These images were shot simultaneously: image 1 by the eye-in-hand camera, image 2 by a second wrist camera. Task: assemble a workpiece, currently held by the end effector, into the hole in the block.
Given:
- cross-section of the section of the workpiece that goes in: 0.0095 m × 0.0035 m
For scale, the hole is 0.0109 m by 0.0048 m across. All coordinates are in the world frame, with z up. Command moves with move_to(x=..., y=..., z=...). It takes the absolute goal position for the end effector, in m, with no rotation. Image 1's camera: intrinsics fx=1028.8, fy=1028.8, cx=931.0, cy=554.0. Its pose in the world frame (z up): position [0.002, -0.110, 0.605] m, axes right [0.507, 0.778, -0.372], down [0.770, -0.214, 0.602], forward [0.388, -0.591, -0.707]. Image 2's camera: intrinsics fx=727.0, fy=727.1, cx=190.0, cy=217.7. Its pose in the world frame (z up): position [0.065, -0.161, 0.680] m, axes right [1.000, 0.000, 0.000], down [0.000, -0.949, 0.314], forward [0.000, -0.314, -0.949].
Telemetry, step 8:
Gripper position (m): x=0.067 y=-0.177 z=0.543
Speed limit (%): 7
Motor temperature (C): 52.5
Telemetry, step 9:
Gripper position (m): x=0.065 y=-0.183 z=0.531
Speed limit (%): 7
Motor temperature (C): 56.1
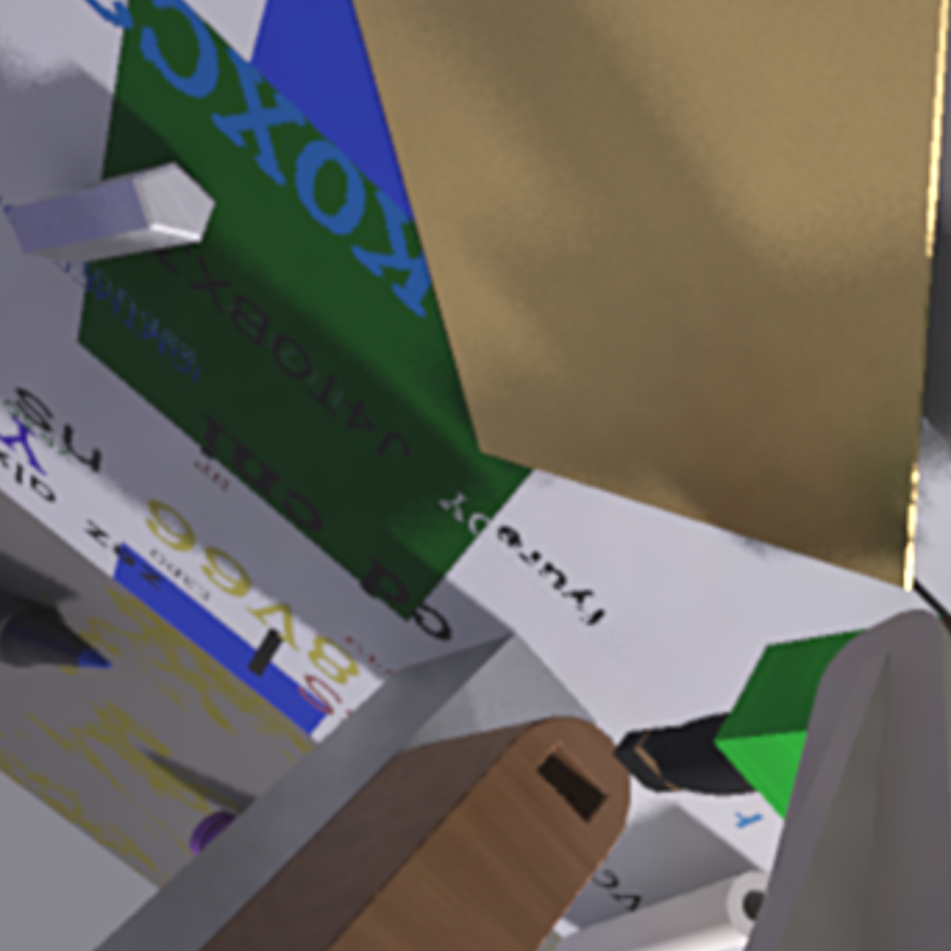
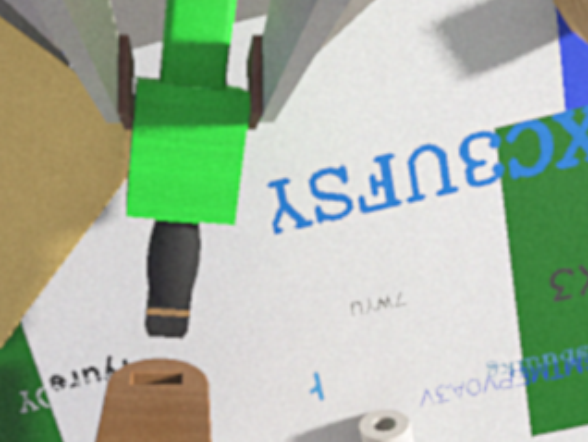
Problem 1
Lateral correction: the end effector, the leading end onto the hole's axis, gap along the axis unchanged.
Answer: move_to(x=0.063, y=-0.183, z=0.535)
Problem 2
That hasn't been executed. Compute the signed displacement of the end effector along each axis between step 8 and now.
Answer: x=-0.002 y=-0.006 z=-0.012
